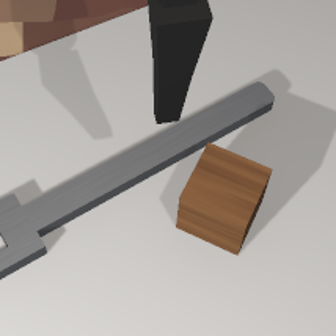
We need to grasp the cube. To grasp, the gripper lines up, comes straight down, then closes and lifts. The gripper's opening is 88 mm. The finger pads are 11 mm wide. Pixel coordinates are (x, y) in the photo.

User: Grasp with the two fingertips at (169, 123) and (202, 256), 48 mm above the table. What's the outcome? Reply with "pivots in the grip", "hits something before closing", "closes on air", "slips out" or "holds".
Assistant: closes on air
